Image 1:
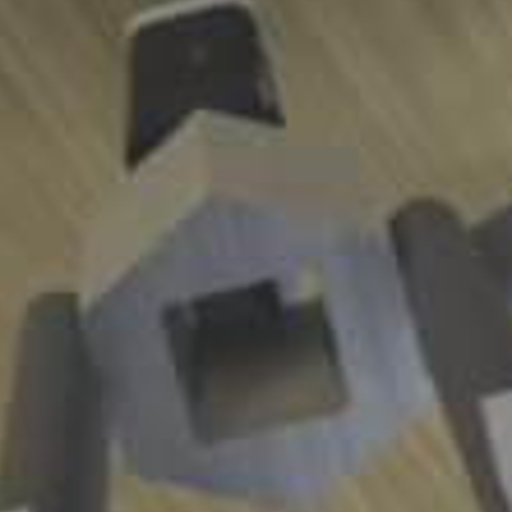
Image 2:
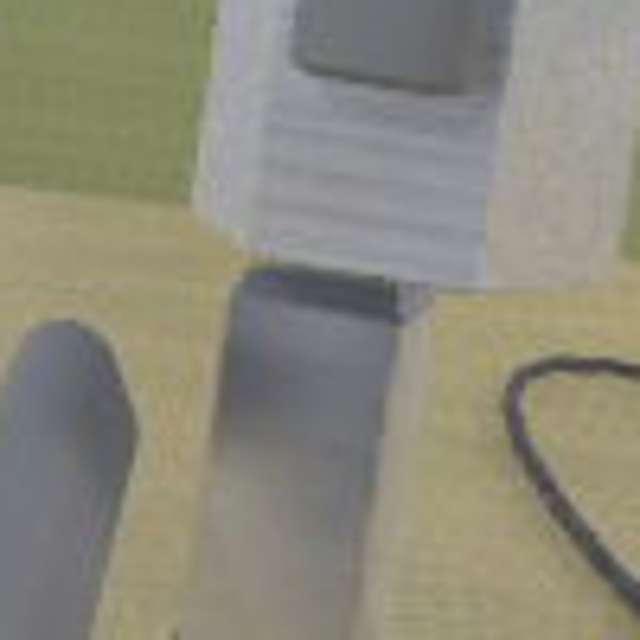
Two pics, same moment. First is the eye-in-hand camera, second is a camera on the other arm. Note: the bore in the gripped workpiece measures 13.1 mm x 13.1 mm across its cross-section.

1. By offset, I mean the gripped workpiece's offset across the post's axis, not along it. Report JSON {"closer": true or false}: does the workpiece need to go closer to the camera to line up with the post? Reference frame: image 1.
{"closer": false}
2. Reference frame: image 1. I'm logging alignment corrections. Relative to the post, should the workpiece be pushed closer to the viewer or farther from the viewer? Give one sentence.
It should be pushed farther from the viewer.
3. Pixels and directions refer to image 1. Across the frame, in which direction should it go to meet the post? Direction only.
left
